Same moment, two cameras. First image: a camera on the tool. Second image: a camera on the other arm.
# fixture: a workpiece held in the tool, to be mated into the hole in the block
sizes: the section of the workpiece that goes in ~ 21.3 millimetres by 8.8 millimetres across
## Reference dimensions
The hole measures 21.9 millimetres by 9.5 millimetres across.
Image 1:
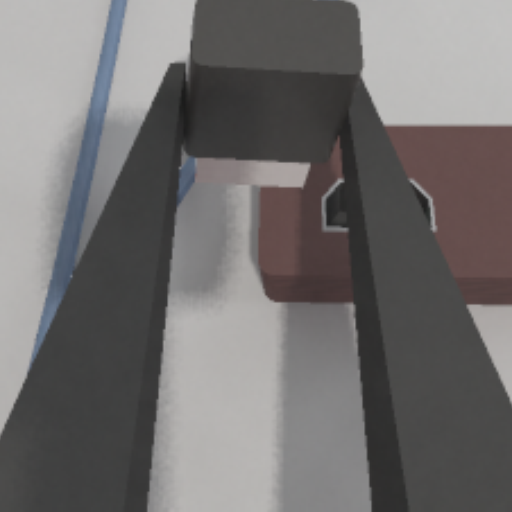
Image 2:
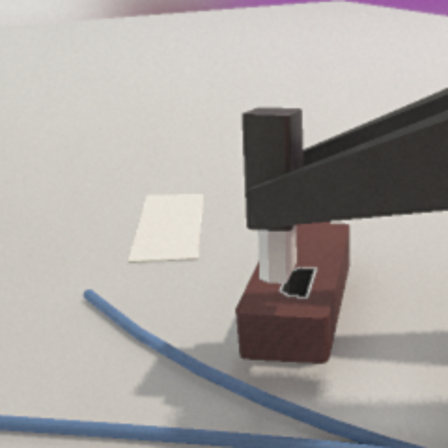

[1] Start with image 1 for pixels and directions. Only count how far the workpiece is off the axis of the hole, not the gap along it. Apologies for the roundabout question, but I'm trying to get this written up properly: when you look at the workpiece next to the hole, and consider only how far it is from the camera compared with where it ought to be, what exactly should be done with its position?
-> Move it closer to the camera
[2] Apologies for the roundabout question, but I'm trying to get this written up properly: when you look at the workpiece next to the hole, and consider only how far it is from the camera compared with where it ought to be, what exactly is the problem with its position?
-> It's too far from the camera
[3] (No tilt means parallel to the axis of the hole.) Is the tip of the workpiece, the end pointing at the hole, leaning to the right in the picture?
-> No
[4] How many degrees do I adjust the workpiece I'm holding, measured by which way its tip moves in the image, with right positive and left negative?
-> 9.4°
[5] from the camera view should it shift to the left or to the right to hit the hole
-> to the right
